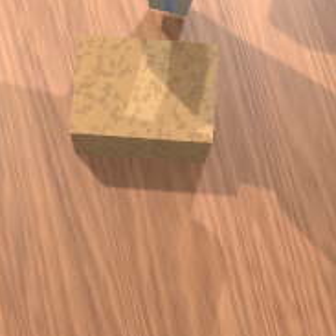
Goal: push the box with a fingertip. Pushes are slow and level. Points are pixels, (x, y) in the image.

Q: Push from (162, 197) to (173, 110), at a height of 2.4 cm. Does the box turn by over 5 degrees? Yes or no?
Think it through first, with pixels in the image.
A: In the image, it goes mostly up.
The center of mass is at (144, 101). Projected to the push's height, it's at (144, 91).
The push's line passes right of the center of mass.
Pushing up, right of the center of mass, turns it counterclockwise.
Answer: Yes
